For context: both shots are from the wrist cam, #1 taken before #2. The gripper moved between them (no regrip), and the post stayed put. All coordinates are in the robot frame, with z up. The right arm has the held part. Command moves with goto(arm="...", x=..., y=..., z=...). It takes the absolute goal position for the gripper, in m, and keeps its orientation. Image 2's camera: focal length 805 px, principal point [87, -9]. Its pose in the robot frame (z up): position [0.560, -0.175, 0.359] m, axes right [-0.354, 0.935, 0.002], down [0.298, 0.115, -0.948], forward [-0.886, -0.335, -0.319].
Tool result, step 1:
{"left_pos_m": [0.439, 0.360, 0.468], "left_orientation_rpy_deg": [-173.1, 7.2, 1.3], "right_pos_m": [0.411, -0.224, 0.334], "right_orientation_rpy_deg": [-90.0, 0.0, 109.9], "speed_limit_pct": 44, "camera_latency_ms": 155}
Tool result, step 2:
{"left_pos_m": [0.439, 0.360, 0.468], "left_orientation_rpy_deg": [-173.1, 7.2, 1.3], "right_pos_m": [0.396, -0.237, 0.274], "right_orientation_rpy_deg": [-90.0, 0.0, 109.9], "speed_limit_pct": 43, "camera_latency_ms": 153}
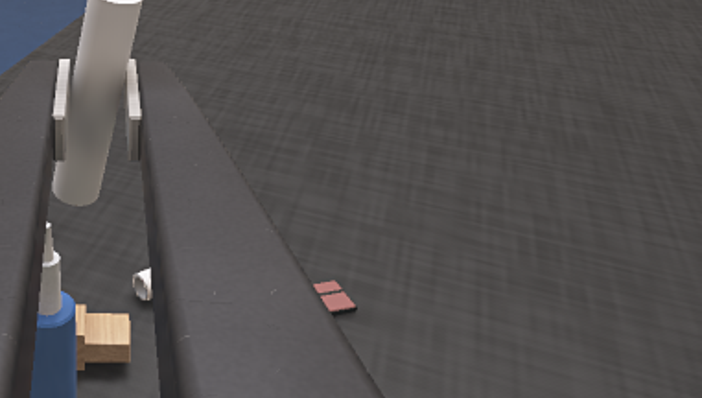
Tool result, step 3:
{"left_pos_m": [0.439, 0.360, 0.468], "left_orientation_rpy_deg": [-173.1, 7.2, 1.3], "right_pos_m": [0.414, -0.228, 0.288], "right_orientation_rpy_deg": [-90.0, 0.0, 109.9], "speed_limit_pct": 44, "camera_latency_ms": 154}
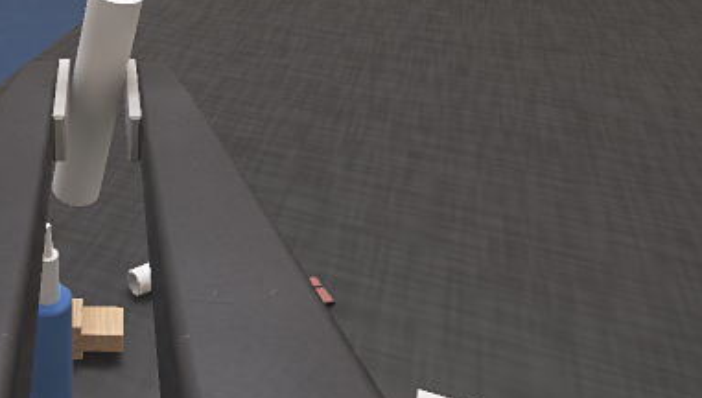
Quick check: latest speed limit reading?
44%
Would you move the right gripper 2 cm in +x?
goto(arm="right", x=0.434, y=-0.228, z=0.288)
